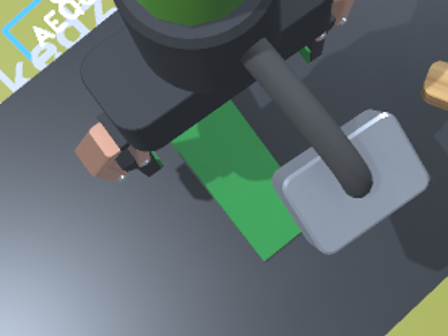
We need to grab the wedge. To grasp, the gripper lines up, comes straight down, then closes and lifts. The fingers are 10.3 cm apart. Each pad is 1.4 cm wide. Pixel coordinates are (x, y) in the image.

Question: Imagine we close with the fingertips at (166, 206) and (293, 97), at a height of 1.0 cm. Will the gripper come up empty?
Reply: No
